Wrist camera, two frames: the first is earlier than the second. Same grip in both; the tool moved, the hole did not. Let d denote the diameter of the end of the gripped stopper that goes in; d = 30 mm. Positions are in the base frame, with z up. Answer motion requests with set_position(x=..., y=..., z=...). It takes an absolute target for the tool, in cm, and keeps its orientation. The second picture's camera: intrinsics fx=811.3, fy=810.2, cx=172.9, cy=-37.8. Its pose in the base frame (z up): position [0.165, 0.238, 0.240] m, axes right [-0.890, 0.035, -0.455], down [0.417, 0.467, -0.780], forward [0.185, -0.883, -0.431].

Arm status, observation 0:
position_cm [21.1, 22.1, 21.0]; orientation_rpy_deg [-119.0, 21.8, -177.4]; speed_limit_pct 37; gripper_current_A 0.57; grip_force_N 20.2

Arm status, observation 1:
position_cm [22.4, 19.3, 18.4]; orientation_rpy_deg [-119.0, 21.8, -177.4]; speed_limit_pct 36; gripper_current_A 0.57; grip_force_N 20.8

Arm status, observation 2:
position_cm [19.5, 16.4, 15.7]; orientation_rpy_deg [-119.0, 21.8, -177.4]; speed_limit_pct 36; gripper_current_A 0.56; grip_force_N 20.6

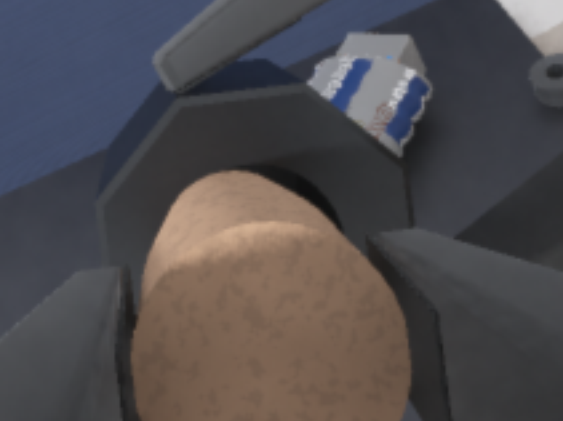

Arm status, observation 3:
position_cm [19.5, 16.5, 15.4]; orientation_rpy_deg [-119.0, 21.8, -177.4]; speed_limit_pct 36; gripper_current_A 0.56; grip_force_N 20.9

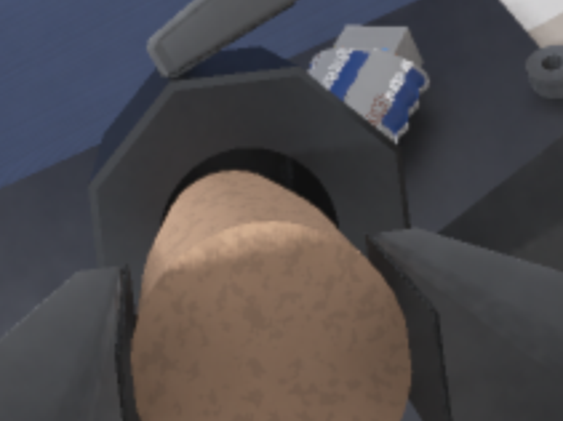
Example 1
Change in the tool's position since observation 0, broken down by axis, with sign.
[-1.6, -5.6, -5.6]
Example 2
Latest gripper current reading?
0.56 A
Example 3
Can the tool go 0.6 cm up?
set_position(x=19.5, y=16.5, z=16.0)
